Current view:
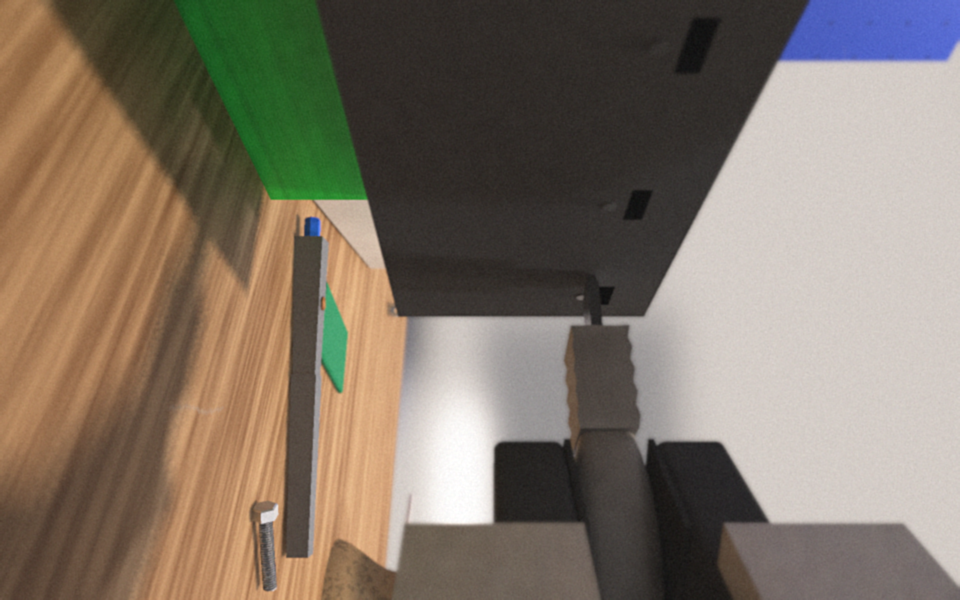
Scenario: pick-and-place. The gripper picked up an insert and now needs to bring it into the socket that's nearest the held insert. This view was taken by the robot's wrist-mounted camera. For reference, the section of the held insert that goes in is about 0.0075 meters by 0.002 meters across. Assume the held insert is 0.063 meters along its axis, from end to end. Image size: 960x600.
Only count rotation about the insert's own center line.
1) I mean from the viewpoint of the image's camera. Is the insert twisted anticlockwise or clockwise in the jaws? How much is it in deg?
Anticlockwise, 1°
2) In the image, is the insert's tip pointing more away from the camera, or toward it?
Away
